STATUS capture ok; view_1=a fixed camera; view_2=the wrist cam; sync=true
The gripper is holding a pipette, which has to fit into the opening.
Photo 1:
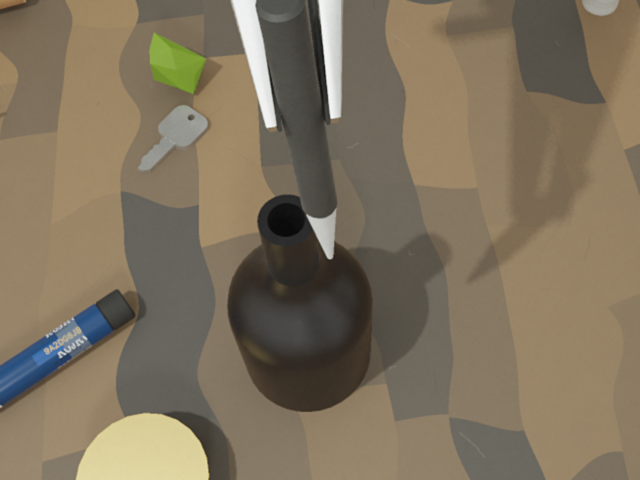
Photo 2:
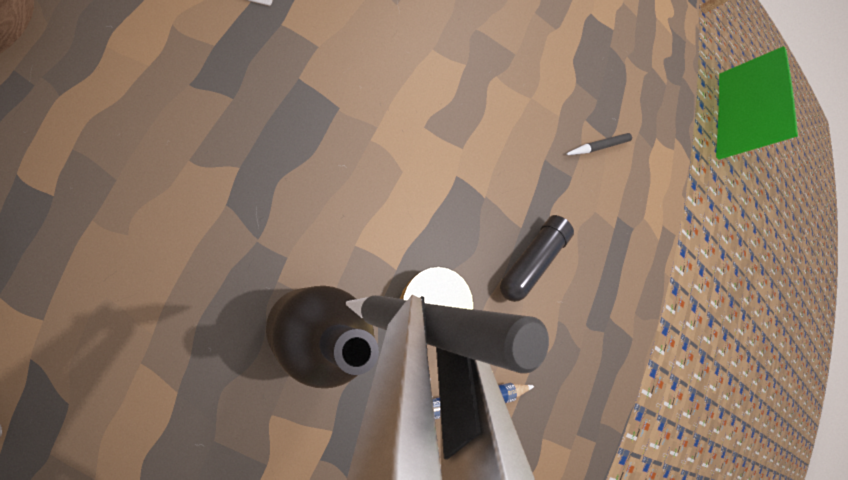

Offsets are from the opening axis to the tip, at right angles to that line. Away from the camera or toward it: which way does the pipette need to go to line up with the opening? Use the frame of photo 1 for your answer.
away
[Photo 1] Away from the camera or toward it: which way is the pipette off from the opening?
toward
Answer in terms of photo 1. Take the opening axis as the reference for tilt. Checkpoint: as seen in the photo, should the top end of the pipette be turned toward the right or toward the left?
right
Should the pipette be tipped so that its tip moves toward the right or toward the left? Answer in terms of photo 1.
Its tip should move toward the left.
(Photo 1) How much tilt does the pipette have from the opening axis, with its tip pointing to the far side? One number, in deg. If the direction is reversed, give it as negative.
-2.3
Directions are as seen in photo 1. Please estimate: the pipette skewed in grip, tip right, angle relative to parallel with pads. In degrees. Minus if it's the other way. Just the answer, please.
4.4
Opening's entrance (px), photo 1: (286, 219)
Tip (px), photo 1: (330, 256)
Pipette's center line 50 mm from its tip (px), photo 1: (313, 169)
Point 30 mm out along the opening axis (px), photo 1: (278, 172)
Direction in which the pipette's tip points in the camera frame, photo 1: [0.10, 0.47, 0.88]
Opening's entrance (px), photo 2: (356, 352)
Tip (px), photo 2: (348, 303)
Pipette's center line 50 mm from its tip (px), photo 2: (394, 315)
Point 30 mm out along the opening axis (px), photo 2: (379, 361)
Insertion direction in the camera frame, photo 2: [-0.41, 0.13, 0.91]
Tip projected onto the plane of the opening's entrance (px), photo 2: (346, 303)
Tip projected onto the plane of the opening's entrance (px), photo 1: (330, 259)
